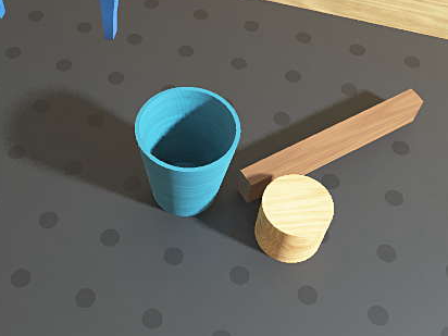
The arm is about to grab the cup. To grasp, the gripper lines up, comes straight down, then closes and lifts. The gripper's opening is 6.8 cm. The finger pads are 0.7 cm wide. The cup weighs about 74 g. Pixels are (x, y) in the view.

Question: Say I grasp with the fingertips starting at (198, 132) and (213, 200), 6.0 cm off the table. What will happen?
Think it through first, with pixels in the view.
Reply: Way in: clear.
The fingers overlap it by 3.4 cm from their tips.
Width at the pads: 0.7 cm
Once gripped, the pads press on it head-on.
Weight: about 74 g
Center of mass: (185, 161), 3.8 cm horizontally from the middle of where it's gripped
The pads can hold that.
Answer: It's held firmly, and lifts cleanly.
